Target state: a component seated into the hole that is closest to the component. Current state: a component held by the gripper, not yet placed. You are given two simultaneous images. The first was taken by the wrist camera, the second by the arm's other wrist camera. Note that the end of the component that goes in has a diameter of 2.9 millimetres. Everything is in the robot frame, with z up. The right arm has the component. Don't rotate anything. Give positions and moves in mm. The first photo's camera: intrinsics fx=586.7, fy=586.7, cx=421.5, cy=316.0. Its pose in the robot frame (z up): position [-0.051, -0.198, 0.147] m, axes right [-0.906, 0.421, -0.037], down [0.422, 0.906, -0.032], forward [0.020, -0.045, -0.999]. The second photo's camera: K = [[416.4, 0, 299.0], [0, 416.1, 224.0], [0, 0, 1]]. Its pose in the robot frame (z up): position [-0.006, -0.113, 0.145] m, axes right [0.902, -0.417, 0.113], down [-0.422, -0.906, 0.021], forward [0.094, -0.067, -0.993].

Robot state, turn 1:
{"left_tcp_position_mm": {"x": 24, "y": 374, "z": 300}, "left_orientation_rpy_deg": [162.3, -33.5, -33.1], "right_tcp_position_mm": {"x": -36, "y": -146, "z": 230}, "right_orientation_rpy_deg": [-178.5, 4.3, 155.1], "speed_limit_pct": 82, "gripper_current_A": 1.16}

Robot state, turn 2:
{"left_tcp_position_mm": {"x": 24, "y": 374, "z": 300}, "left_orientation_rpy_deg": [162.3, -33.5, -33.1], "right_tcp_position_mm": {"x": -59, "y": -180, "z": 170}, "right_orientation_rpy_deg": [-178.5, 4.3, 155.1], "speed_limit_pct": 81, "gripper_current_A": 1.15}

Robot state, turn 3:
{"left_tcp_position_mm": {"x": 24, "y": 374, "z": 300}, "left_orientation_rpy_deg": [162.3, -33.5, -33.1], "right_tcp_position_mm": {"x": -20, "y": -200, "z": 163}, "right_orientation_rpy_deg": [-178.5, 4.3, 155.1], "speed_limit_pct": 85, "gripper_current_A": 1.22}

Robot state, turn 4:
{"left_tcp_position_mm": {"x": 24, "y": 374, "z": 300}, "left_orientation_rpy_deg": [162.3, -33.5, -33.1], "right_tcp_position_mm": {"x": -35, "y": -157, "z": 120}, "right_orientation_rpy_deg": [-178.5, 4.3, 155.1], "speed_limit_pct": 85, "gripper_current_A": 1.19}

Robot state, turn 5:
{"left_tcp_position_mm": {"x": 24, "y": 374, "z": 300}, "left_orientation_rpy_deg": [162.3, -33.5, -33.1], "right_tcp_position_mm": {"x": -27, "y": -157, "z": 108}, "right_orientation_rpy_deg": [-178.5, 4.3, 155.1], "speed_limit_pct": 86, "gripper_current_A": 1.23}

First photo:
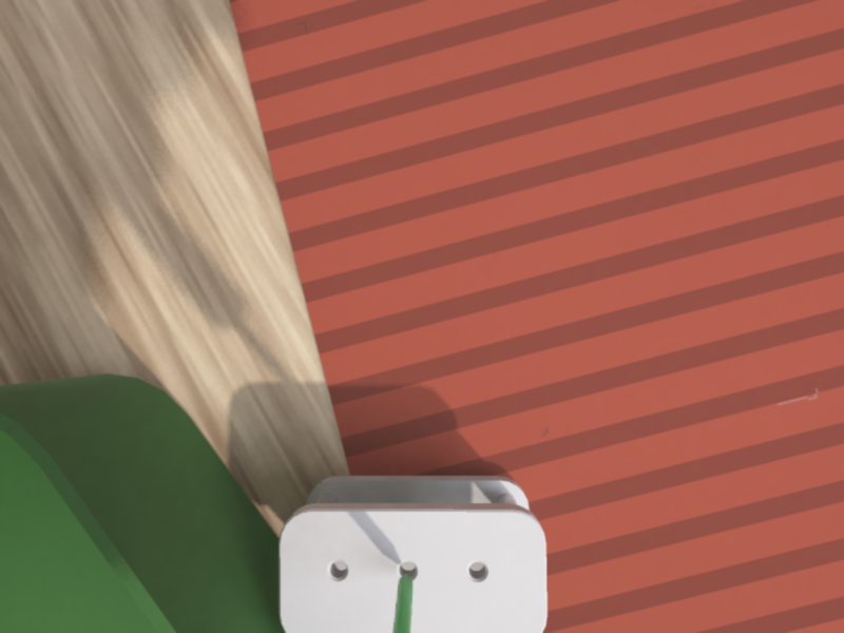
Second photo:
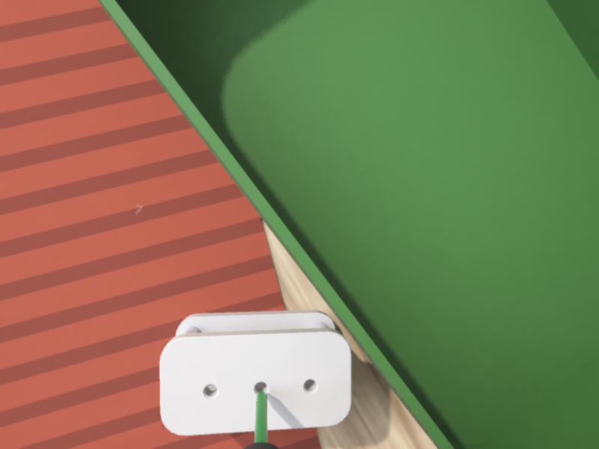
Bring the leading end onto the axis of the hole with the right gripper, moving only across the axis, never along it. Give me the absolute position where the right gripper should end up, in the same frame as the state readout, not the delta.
{"x": -27, "y": -157, "z": 108}
